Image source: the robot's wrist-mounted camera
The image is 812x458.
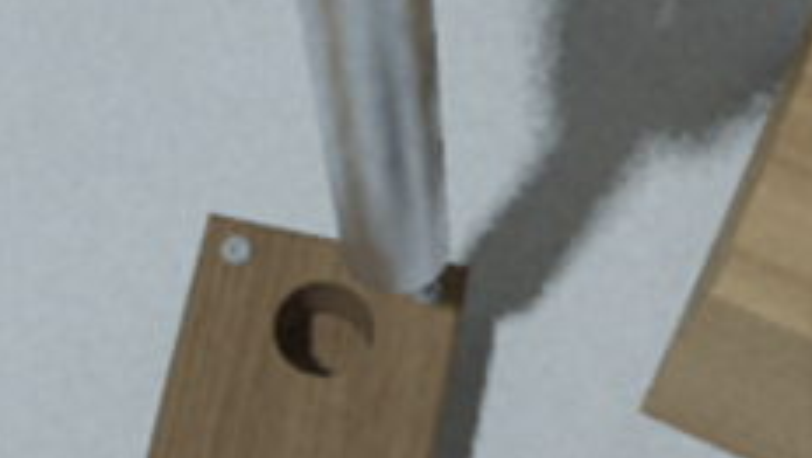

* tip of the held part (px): [395, 244]
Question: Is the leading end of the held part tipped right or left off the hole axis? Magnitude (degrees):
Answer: 6° right
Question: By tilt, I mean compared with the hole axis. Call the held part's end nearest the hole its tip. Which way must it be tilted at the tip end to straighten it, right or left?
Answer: left
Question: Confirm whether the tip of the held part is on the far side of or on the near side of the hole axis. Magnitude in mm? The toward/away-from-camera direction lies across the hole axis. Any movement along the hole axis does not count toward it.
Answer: 2.8 mm to the far side
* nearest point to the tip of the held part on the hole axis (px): [326, 258]
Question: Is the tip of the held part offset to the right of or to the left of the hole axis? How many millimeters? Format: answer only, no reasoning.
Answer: 8.5 mm right
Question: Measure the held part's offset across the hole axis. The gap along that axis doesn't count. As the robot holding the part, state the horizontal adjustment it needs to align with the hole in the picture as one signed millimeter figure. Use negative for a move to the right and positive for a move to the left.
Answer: +8.5 mm
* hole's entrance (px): [323, 328]
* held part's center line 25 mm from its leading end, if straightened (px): [406, 164]
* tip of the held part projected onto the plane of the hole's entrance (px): [385, 315]
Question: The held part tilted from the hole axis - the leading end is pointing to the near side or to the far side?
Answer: near side
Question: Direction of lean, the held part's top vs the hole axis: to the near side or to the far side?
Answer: far side
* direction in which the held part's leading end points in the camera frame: [0.04, 0.53, 0.85]
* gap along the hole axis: 27.2 mm
